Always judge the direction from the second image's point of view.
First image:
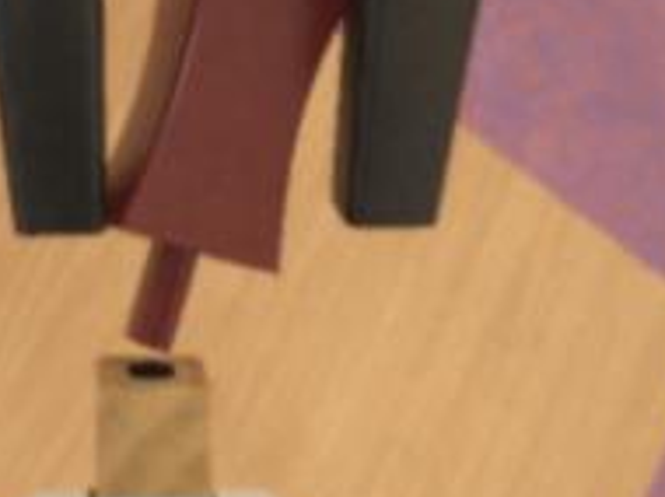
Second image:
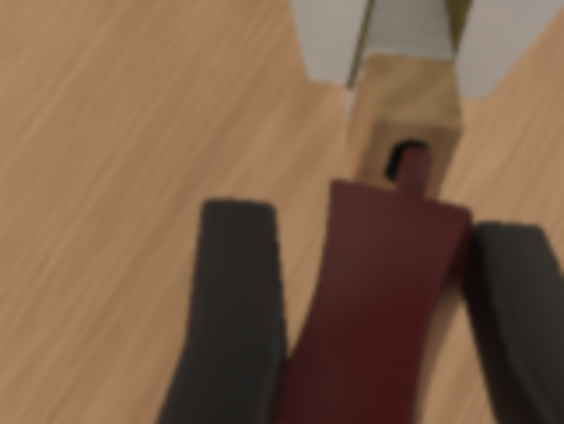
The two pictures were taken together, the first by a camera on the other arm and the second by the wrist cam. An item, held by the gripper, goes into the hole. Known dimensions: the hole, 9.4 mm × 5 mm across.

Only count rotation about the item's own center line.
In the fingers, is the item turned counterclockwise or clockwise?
counterclockwise
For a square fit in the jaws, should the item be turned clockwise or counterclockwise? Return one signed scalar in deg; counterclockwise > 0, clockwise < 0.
-13
